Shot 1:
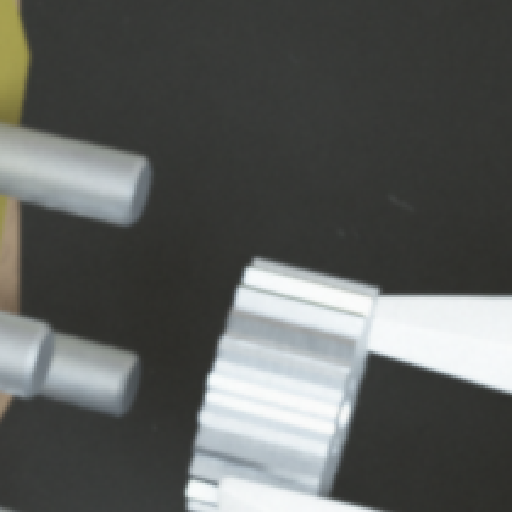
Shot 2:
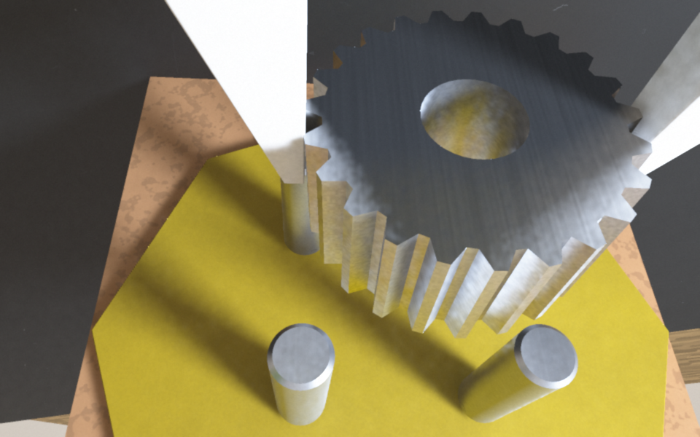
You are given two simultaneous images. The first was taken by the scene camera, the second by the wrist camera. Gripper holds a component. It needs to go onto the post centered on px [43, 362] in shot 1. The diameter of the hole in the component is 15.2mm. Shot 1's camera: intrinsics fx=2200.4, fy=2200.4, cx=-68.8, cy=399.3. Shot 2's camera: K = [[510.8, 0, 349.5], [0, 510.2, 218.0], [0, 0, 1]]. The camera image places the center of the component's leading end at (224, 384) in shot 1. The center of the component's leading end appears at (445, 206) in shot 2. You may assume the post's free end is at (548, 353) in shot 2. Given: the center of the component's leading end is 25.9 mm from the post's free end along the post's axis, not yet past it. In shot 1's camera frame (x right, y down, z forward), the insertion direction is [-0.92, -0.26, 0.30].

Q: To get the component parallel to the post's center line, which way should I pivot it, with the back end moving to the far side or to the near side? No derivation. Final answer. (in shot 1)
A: near side
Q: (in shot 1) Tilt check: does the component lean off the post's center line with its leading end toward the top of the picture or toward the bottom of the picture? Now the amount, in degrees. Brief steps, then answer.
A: Leading end at (224, 384)
20 mm back along its center line: (331, 412)
If it were straight, that would be at (330, 413)
The difference has a component of 0.6 px toward the top of the picture
At about 5.52 px/mm, that's 0.6 / 5.52 = 0.1 mm
Its back end leans asin(0.1 / 20) = 0° that way
Final answer: 0°
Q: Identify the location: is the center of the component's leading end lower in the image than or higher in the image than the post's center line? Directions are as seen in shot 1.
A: higher
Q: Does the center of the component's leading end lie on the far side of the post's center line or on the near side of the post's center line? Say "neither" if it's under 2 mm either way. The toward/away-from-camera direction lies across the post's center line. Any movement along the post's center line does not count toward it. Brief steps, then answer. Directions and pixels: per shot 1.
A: Shot 1: leading end at (224, 384), post at (43, 362)
Shot 2: leading end at (445, 206), post at (548, 353)
Let g be the gap along the axis, d the offset away from shot 1's camera, and s the offset downward in shot 1
s ≈ -4.6 mm
In shot 1 it looks 33.3 mm out along the axis: 0.97 g + 0.26 d = 33.3
In shot 2 it looks -29.0 mm across the axis (down is positive): -0.96 d - 0.28 s = -29.0
Solving: g = 25.9 mm, d = 31.6 mm
Final answer: far side
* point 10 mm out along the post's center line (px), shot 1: (97, 377)
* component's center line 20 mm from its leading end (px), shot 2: (471, 128)
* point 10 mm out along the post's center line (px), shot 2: (570, 339)
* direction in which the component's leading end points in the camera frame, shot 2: [-0.03, 0.54, 0.84]
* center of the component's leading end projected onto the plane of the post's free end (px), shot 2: (416, 268)
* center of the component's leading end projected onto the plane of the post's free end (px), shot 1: (92, 349)
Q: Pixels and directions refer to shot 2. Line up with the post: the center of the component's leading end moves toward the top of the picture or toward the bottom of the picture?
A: down
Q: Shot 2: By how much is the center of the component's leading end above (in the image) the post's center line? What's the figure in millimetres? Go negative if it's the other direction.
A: 18.4
